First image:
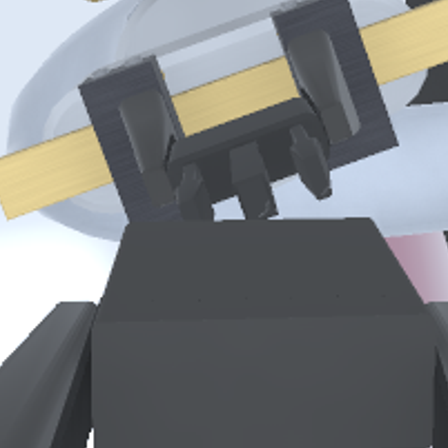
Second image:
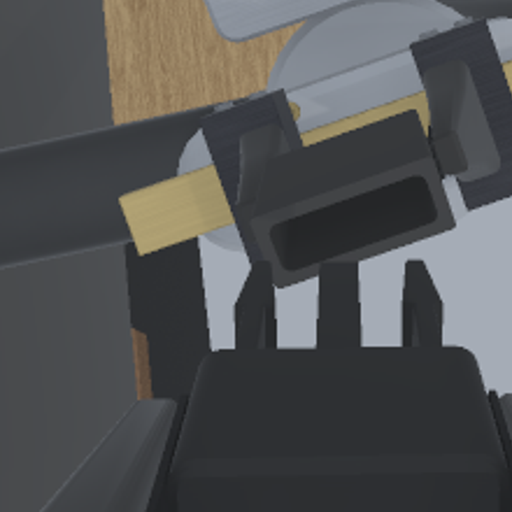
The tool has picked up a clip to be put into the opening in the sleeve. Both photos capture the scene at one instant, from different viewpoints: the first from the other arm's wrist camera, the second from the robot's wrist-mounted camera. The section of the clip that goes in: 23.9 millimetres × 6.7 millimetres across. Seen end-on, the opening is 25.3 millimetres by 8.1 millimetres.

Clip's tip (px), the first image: (255, 200)
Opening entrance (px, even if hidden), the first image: (250, 270)
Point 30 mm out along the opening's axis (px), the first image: (243, 206)
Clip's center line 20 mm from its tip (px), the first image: (250, 170)
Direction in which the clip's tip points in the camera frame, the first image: [0.07, 0.07, -0.99]
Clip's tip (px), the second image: (338, 285)
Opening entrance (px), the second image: (353, 223)
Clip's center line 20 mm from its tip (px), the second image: (339, 359)
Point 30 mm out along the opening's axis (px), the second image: (357, 305)
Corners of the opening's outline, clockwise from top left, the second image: (266, 227), (423, 172), (440, 220), (284, 274)
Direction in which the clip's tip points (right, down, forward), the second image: [-0.04, -0.20, 0.98]
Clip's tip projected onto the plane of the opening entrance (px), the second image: (338, 216)
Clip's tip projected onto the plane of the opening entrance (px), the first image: (265, 254)

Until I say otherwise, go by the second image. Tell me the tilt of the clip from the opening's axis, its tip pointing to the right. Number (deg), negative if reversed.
0

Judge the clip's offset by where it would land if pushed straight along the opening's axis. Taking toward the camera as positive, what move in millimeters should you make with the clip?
-1.2 mm

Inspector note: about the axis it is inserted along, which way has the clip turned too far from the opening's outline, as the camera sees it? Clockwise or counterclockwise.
clockwise

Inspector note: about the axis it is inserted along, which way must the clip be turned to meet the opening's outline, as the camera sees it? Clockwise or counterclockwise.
counterclockwise
